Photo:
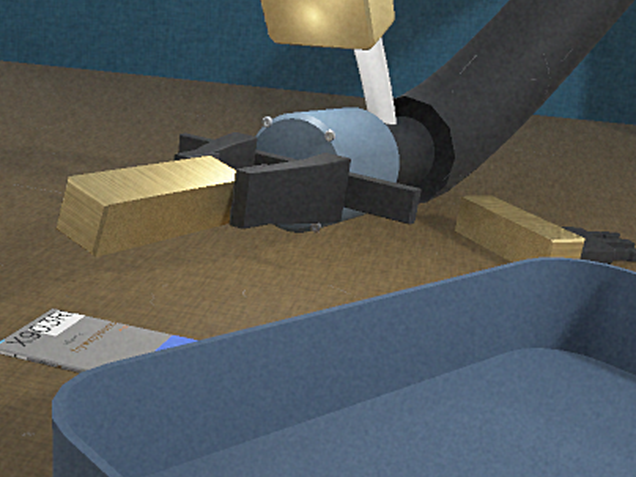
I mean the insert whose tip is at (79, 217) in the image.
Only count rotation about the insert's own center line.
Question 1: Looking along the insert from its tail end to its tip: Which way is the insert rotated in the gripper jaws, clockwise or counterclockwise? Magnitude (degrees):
counterclockwise, 15°
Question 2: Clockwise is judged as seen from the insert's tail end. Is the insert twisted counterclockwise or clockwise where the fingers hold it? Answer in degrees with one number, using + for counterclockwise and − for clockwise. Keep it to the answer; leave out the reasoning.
15
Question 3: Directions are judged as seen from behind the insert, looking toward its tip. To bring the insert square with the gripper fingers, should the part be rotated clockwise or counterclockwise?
clockwise
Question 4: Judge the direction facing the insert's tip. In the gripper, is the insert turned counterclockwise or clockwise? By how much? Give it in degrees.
clockwise, 15°
